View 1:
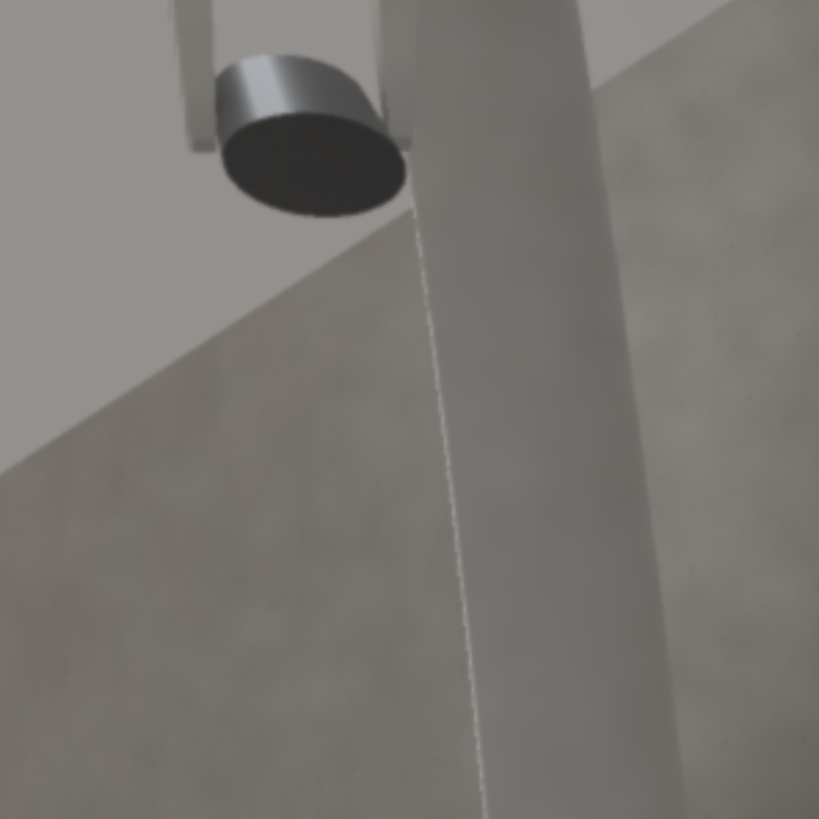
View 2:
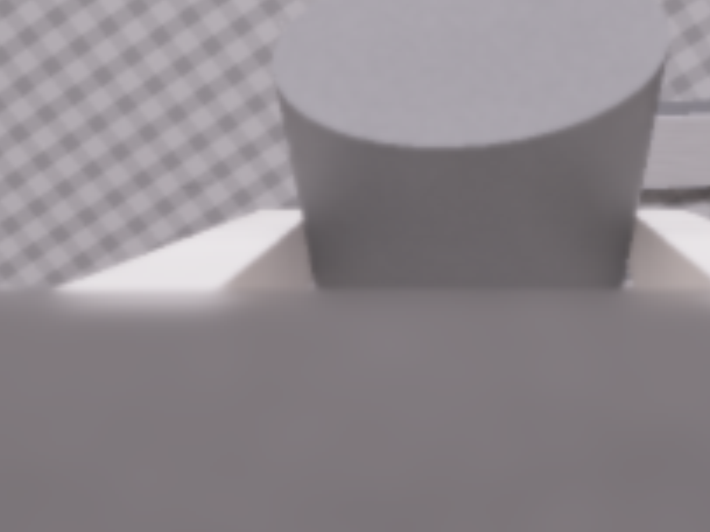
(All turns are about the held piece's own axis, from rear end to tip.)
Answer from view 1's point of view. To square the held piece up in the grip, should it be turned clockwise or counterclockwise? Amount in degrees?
8° counterclockwise
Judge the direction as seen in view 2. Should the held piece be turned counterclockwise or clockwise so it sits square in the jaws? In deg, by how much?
8° clockwise
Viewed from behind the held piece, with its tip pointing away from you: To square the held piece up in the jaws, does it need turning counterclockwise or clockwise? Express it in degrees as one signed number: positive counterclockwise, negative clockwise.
-8
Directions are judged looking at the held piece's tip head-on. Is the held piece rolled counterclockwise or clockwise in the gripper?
clockwise
